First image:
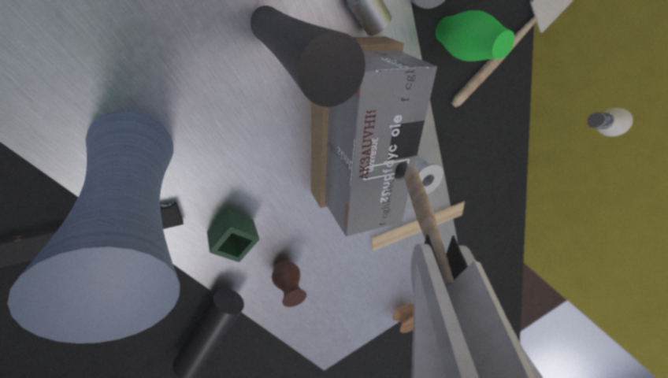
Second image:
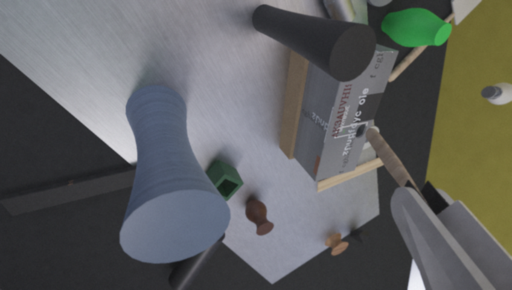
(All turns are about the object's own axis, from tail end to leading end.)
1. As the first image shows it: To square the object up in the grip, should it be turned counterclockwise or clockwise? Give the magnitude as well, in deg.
23° counterclockwise

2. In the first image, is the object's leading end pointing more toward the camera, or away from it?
away

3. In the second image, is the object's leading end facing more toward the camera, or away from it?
away
